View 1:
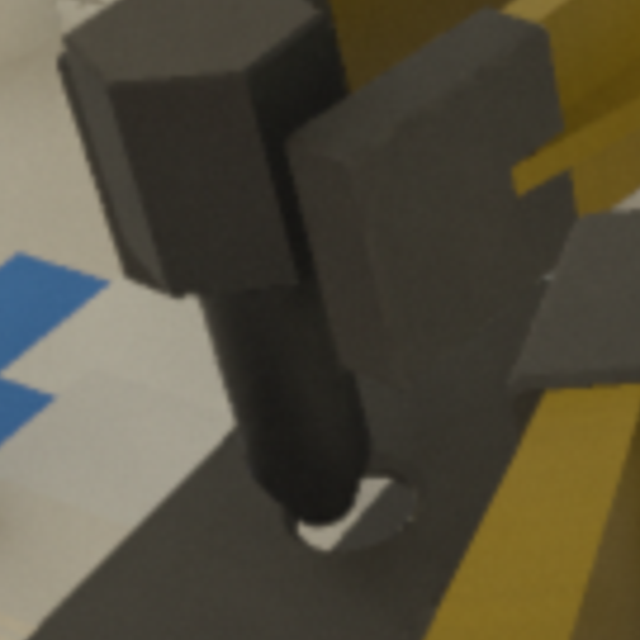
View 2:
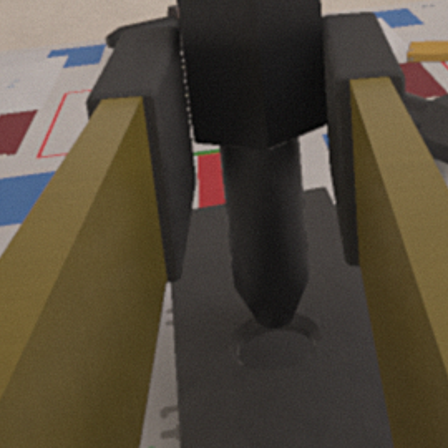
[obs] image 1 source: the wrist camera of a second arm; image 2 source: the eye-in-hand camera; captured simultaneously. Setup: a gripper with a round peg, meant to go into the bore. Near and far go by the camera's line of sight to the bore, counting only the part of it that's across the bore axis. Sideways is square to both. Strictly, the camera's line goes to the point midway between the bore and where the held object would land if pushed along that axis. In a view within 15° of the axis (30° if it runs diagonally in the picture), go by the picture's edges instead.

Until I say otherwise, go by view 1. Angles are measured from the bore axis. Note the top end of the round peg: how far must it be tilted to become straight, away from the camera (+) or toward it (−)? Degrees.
-2.1°
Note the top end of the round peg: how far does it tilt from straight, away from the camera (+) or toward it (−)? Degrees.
2.1°
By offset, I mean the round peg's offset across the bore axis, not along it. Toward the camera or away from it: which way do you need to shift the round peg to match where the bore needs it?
Away
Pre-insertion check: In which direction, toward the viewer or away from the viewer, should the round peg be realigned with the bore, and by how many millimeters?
Away from the viewer, 1.8 mm
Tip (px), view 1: (325, 508)
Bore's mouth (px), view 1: (354, 500)
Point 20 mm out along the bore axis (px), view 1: (312, 350)
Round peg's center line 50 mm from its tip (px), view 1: (208, 79)
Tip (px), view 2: (275, 316)
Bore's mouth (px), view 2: (274, 339)
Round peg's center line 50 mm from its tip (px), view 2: (247, 12)
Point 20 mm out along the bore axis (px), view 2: (261, 223)
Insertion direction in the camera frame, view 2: [0.08, 0.95, 0.29]
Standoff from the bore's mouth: 1.7 mm
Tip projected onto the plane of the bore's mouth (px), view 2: (276, 326)
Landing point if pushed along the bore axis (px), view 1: (328, 520)
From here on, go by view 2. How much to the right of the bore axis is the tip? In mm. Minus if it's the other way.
0.5
